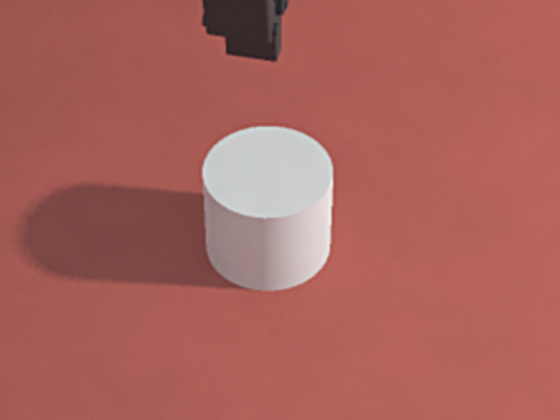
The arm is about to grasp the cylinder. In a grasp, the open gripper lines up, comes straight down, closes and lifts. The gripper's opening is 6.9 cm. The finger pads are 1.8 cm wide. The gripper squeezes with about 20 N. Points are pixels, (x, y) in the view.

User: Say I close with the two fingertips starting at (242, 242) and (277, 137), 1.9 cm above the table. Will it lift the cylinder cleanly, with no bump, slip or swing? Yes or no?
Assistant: No
